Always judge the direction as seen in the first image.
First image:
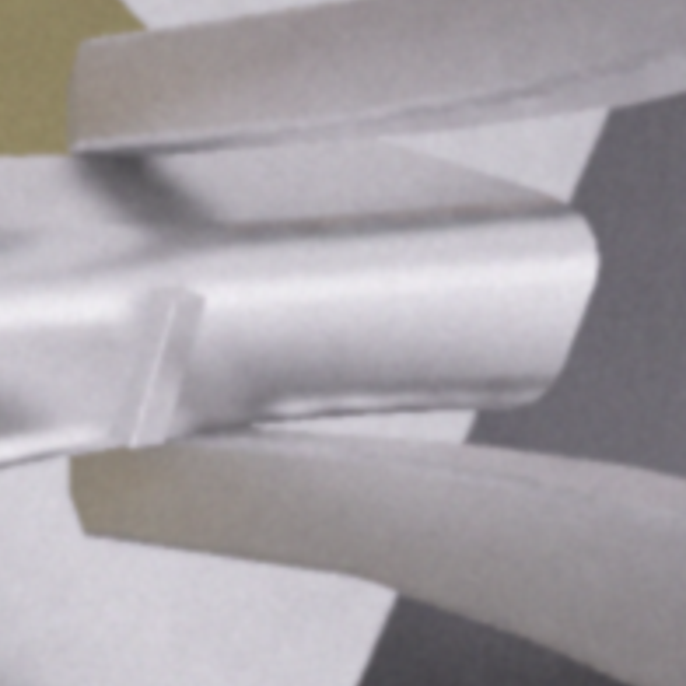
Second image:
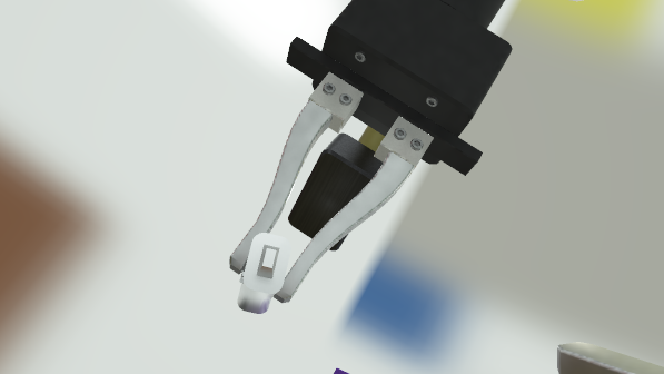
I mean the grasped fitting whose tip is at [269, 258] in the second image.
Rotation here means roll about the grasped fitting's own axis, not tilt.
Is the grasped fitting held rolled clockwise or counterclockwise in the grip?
Clockwise
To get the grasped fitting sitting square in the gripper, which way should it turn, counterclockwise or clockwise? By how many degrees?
21° counterclockwise
